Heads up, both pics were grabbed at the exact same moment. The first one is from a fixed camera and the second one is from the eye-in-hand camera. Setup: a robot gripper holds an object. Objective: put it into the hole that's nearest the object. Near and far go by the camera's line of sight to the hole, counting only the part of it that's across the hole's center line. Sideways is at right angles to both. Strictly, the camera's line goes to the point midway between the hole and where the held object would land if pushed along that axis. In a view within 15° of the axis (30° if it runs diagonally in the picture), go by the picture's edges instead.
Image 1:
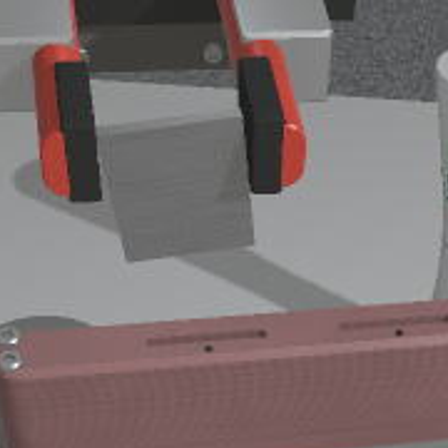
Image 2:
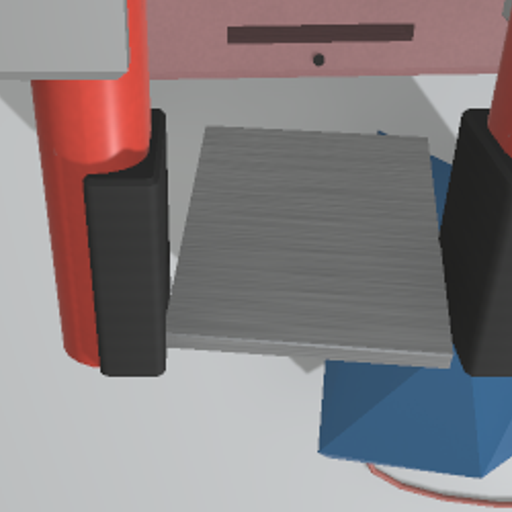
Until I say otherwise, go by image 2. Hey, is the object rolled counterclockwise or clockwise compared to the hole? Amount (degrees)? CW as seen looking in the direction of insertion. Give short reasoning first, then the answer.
Across its leading end, its midline runs from [206, 131] to [426, 143]
Matched to the hole, that would run from [206, 133] to [426, 141]
So it's rolled about 1° clockwise
=> 1° clockwise
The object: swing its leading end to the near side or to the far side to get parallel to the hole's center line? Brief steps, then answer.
Leading end at [314, 137]
30 mm back along its center line: [308, 281]
If it were straight, that would be at [343, 241]
The difference has a component of 28.7 px to the far side
At about 7.67 px/mm, that's 28.7 / 7.67 = 3.7 mm
Its tail end leans asin(3.7 / 30) = 7° that way, so its leading end points to the near side
=> Far side
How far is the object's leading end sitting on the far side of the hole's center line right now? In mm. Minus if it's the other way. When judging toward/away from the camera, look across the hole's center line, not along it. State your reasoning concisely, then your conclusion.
Image 2: leading end at [314, 137], hole at [320, 33]
Image 1: leading end at [190, 250], hole at [206, 337]
Let g be the gap along the axis, d the offset away from image 2's camera, and s the offset to the right in image 2
s ≈ -5.6 mm
In image 2 it looks 12.1 mm out along the axis: 0.29 g + 0.95 d + 0.06 s = 12.1
In image 1 it looks 20.0 mm out along the axis: 0.72 g - 0.61 d + 0.34 s = 20.0
Solving: g = 33.0 mm, d = 3.0 mm
=> +3.0
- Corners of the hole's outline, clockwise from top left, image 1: [145, 338], [264, 329], [266, 336], [147, 346]
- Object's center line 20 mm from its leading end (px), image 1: [180, 192]
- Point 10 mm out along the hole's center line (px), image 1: [206, 308]
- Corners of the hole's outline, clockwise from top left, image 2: [227, 26], [414, 23], [412, 41], [227, 44]
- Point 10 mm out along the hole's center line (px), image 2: [327, 51]
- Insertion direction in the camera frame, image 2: [0.00, -0.60, 0.80]
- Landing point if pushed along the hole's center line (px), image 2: [294, 63]
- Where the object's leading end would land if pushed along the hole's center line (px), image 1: [193, 352]
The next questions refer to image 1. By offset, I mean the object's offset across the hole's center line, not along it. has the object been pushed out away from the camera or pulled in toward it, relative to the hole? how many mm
pulled in toward the camera, 5.3 mm
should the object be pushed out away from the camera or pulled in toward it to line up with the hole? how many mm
pushed out away from the camera, 5.3 mm
